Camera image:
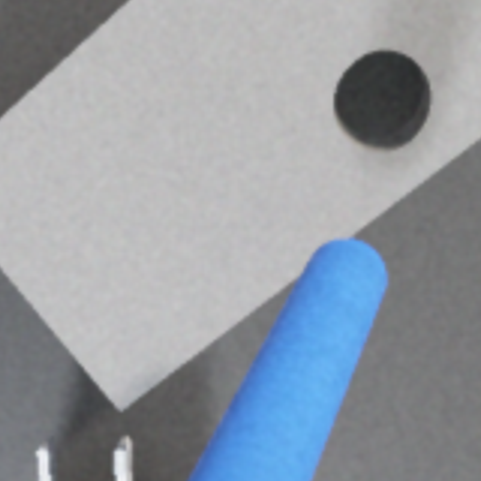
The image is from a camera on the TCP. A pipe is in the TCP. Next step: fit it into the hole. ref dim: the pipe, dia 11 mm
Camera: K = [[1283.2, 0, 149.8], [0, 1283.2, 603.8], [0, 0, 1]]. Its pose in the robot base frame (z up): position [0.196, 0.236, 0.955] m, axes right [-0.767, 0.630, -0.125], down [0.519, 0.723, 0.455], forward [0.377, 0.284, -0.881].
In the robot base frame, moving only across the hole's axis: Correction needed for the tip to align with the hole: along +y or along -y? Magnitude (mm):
13.7 mm -y

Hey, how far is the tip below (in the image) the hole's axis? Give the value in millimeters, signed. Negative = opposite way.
20.7

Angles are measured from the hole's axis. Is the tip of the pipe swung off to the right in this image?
Yes.

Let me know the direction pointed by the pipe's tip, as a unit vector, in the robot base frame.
[-0.21, 0.00, -0.98]

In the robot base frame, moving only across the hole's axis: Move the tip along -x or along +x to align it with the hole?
-x

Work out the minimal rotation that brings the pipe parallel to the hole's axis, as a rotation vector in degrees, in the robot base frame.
[0, -12, 0]

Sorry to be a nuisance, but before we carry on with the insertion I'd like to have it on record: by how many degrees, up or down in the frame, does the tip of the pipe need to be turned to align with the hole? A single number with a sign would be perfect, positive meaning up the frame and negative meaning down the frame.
-8°

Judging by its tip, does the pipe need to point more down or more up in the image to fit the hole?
down

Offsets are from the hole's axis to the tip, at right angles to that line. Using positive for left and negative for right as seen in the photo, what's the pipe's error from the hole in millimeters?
+3.6 mm

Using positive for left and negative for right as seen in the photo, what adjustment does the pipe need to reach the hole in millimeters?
-3.6 mm
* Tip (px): x=344, y=279
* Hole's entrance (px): x=381, y=102
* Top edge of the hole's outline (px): x=385, y=49
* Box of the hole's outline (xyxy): [333, 49, 431, 152]
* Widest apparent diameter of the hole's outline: 105 px
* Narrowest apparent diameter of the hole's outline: 96 px
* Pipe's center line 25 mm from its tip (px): x=310, y=354
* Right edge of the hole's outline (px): x=430, y=102
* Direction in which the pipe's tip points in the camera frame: [0.28, -0.55, 0.78]

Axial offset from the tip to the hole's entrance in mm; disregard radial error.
Can't tell exactly when looking along the axis: probably 4 to 24 mm. A look from the side would help.
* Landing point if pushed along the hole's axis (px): x=344, y=256
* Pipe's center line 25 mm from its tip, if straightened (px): x=346, y=328
